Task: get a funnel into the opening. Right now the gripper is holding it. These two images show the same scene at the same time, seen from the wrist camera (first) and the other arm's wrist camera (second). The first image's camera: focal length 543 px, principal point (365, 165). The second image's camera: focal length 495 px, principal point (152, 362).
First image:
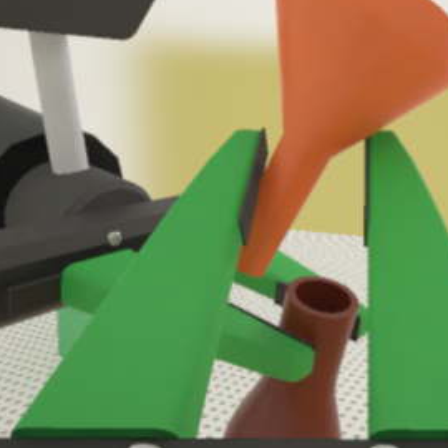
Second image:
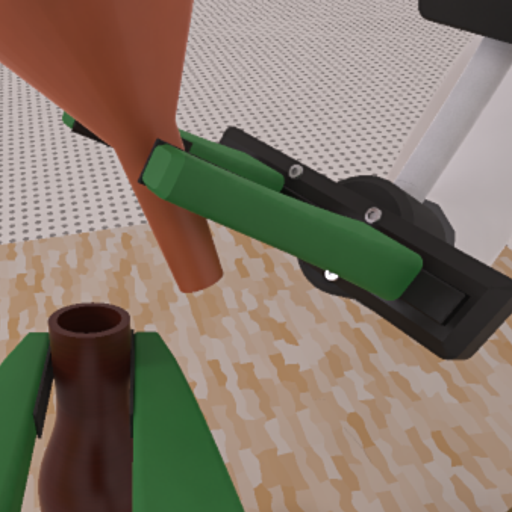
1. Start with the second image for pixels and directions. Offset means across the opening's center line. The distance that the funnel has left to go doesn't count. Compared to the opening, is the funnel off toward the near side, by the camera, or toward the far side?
Toward the near side, 9.3 mm.

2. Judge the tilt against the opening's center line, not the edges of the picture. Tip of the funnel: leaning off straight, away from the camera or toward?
Toward

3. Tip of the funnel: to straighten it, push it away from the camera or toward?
Away

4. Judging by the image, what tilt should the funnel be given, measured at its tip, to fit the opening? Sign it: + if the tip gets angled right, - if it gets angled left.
-23.1°

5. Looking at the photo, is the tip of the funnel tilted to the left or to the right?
To the right.

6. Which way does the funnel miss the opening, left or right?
right

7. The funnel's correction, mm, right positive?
-29.7 mm
